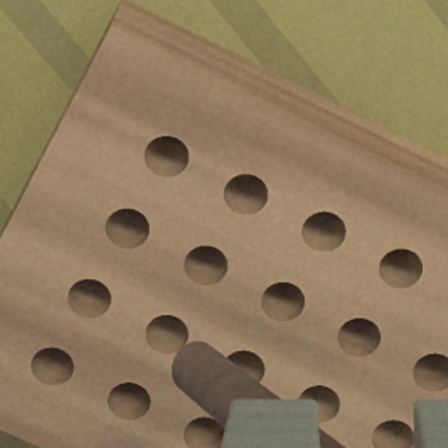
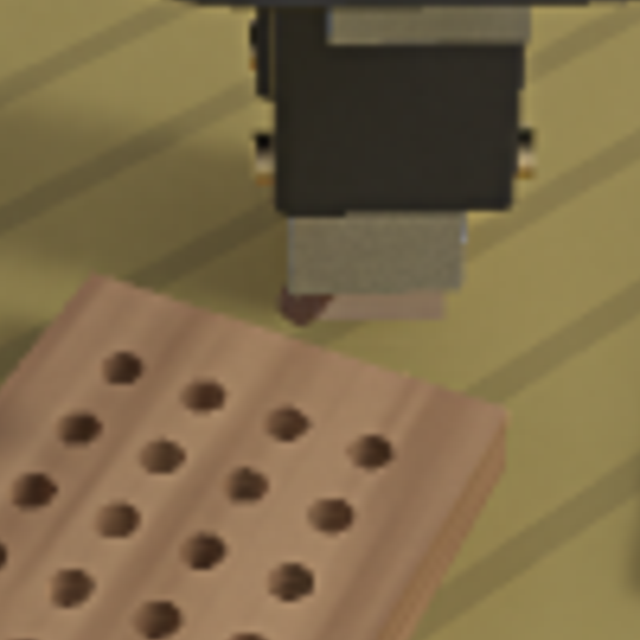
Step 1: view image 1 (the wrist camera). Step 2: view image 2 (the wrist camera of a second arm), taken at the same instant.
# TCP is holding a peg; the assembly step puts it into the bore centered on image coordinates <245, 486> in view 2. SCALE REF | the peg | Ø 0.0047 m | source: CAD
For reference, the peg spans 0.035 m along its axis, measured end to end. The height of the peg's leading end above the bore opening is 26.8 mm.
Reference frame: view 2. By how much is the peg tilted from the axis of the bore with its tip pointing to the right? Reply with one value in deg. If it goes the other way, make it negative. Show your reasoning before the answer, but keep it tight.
Tip at (298, 305)
10 mm back along its center line: (322, 275)
If it were straight, that would be at (298, 233)
The difference has a component of 23.6 px to the right
At about 9.9 px/mm, that's 23.6 / 9.9 = 2.4 mm
Its back end leans asin(2.4 / 10) = 14° that way, so its tip points to the left
Answer: -14

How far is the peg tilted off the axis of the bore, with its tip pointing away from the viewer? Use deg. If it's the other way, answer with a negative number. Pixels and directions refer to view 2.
28

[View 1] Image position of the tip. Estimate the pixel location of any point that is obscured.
(191, 364)

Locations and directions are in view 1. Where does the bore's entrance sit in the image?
(205, 265)

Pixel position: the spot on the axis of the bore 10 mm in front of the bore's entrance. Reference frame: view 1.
(200, 314)

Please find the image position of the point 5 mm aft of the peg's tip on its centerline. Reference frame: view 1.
(214, 382)

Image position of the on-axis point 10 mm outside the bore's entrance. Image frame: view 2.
(244, 421)

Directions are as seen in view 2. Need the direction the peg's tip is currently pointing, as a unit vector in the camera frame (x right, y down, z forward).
[-0.31, 0.41, 0.86]

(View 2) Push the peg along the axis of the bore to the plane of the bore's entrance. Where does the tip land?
(296, 485)

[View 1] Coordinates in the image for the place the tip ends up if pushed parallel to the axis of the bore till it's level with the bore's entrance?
(206, 222)
